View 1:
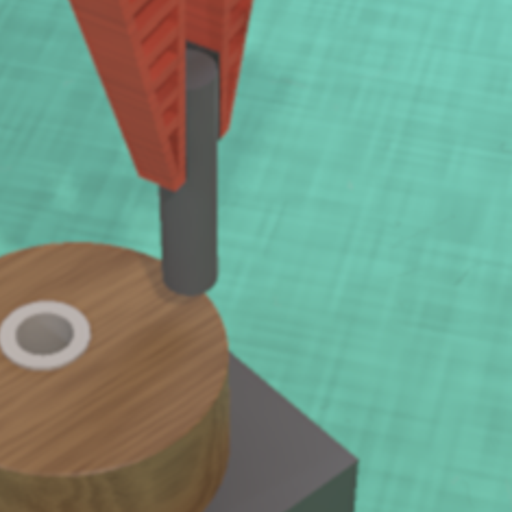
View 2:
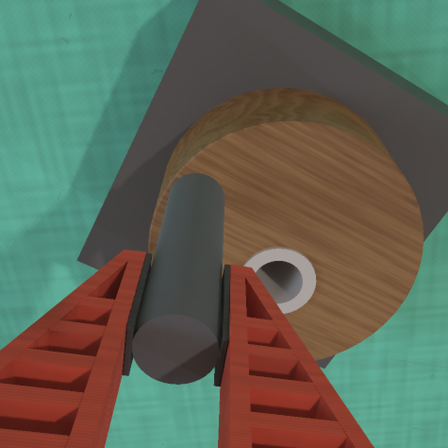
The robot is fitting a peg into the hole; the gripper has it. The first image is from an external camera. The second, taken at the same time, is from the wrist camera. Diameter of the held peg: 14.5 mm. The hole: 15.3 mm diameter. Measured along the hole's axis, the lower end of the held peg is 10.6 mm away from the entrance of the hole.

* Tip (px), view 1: (190, 275)
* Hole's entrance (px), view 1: (44, 334)
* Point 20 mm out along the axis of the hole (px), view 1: (36, 277)
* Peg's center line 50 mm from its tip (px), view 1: (186, 119)
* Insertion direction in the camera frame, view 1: [-0.02, 0.58, 0.81]
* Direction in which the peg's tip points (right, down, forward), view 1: [-0.03, 0.58, 0.82]
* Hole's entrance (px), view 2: (277, 282)
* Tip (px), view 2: (197, 199)
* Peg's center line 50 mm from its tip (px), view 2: (182, 304)
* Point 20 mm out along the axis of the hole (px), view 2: (282, 320)
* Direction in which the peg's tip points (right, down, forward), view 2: [-0.03, -0.50, 0.87]
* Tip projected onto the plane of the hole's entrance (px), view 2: (199, 184)
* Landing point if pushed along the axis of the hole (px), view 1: (191, 305)
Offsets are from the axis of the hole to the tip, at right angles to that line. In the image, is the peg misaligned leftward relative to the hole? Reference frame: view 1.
No
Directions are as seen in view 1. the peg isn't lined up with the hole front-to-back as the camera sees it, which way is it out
back, away from the camera
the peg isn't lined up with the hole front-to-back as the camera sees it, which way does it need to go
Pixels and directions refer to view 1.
forward, toward the camera
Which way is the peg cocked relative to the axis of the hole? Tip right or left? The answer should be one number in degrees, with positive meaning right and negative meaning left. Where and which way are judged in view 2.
0
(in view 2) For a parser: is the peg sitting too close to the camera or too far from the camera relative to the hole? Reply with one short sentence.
It is too close to the camera.
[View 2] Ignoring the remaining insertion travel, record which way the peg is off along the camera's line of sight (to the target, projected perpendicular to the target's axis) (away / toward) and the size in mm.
Toward, 32.3 mm
